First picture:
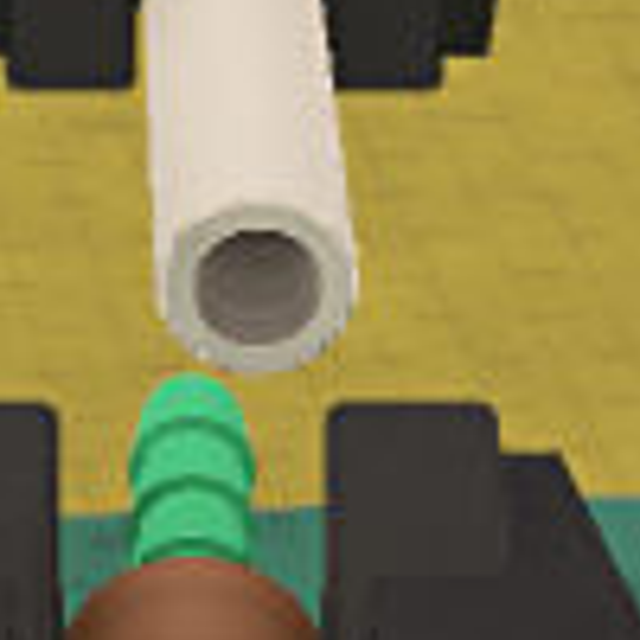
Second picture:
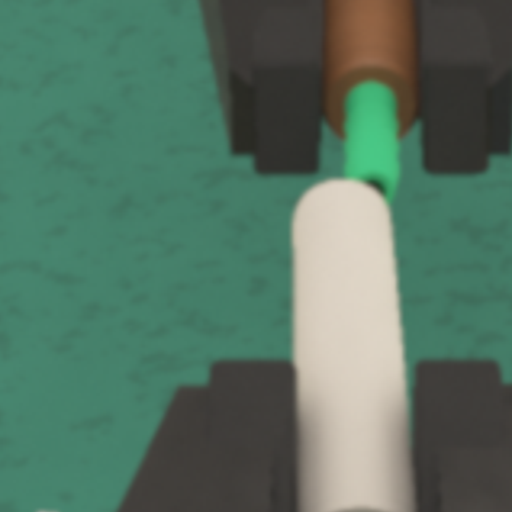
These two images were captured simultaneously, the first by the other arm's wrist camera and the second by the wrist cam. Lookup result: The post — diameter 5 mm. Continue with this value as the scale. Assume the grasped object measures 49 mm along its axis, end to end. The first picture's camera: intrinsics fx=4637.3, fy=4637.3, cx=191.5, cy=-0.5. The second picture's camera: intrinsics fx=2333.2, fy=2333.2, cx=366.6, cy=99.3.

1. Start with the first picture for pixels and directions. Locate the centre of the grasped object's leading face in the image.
[257, 287]
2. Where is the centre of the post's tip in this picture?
[191, 418]
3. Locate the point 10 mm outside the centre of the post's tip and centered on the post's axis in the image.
[191, 301]
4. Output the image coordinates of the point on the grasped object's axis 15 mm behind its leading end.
[243, 132]
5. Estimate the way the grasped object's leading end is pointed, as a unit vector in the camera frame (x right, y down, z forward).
[0.03, 0.40, -0.92]
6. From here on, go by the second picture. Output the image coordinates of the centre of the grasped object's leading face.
[341, 221]
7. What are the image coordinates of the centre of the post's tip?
[372, 191]
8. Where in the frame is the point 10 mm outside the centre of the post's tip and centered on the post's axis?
[373, 244]
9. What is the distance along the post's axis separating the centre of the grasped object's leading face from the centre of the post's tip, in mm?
8.4
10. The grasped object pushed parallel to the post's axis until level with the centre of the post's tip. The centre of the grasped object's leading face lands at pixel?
[342, 177]
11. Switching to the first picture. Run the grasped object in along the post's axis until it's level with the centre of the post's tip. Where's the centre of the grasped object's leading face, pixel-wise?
[260, 385]
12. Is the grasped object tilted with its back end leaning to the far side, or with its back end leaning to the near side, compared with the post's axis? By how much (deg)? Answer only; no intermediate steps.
0 degrees
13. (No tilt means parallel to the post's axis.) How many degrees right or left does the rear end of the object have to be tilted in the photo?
2° right.
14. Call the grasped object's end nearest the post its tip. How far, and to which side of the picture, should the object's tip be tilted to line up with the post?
2° to the left
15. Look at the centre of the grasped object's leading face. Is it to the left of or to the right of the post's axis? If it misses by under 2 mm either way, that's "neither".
right
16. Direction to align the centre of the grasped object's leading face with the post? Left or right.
left
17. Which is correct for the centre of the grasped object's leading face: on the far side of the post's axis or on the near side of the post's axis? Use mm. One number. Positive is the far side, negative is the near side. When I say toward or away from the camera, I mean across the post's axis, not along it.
-1.4
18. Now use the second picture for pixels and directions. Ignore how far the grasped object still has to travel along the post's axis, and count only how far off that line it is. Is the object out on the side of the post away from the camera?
No
